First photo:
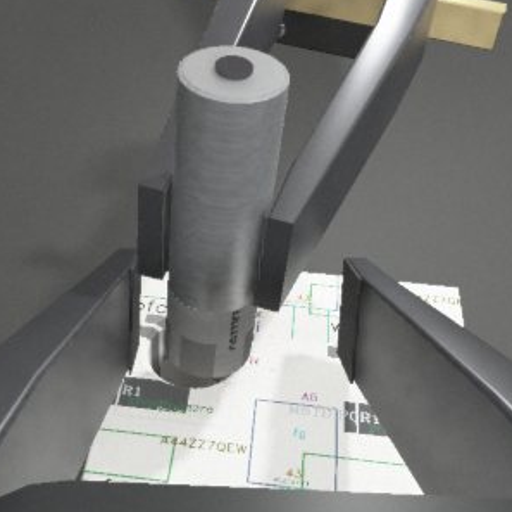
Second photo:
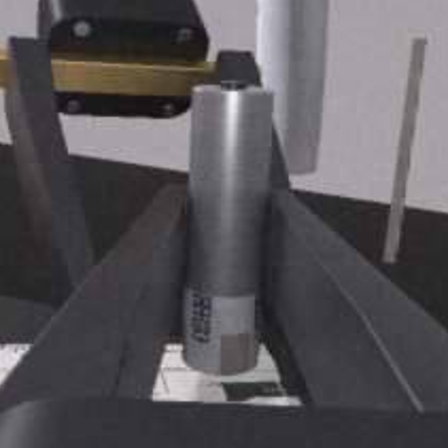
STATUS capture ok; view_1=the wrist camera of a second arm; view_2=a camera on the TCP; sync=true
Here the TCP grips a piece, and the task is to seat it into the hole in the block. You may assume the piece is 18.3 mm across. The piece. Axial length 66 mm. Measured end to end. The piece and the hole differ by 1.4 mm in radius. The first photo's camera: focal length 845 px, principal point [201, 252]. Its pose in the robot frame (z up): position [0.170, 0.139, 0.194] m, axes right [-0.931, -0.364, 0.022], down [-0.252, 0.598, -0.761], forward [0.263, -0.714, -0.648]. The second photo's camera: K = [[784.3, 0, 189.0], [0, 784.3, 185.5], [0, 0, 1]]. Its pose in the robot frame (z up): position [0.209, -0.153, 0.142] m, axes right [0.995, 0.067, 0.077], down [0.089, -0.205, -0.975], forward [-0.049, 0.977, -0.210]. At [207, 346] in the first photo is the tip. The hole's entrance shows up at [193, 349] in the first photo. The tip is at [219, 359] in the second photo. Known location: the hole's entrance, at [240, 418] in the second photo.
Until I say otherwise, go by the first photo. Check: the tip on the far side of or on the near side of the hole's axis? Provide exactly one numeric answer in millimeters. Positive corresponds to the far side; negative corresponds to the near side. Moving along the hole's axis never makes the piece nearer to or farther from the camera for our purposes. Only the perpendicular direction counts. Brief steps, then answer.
The first photo: tip at [207, 346], hole at [193, 349]
The second photo: tip at [219, 359], hole at [240, 418]
Let g be the gap along the axis, d the offset away from the first photo's camera, and s the offset to the right in the first photo
s ≈ 3.1 mm
In the first photo it looks 0.7 mm out along the axis: 0.68 g + 0.73 d - 0.01 s = 0.7
In the second photo it looks 12.8 mm out along the axis: 0.88 g - 0.44 d - 0.18 s = 12.8
Solving: g = 10.7 mm, d = -9.0 mm
Answer: -9.0

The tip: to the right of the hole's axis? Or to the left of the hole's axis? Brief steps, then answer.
Tip at [207, 346], hole at [193, 349]
Gap along the axis ≈ 10.7 mm
Pushed straight in, it lands at [206, 379]
Its miss has a component of 13.8 px right
Scale that way ≈ 4.46 px/mm
Offset = 13.8 / 4.46 = 3.1 mm
Answer: Right
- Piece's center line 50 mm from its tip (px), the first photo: [226, 148]
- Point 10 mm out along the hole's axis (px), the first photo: [194, 317]
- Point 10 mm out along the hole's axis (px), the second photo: [244, 378]
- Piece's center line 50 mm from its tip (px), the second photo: [230, 154]
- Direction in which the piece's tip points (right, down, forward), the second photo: [-0.04, 0.98, 0.21]
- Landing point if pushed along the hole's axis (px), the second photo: [216, 400]
